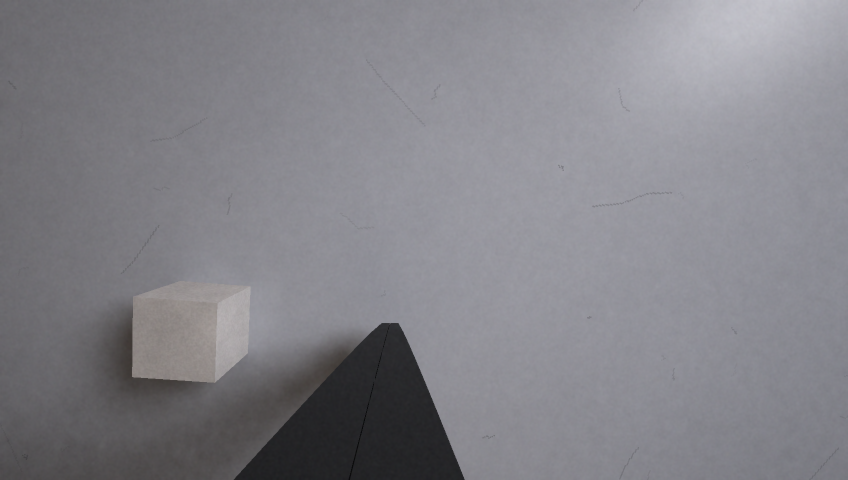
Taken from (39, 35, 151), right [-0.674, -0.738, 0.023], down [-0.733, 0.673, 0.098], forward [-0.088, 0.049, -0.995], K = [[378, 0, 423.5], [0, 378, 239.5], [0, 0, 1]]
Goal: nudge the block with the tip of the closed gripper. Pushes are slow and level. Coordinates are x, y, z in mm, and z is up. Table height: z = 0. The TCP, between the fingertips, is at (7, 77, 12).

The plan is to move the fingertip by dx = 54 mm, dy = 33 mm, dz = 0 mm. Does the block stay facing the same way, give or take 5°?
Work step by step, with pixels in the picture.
The push goes from (390, 341) to (225, 297).
In the picture, it goes mostly left.
The center of mass is at (196, 327).
The push's line passes above the center of mass.
Pushing left, above the center of mass, turns it counterclockwise.
Answer: No.
